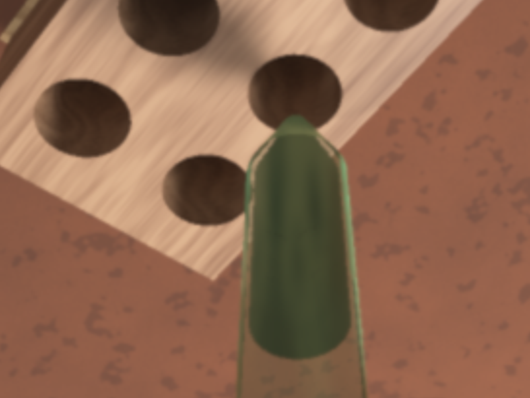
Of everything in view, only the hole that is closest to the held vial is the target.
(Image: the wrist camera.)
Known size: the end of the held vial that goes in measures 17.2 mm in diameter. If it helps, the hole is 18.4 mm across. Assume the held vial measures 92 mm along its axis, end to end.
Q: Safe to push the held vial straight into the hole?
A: Yes. It's lined up and straight, so guide it straight in.
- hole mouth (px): (295,94)
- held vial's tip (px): (295,124)
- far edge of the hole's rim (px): (295,134)
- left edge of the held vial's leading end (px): (284,125)
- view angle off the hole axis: 32°
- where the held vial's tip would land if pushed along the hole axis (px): (295,95)
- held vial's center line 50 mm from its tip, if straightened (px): (298,319)
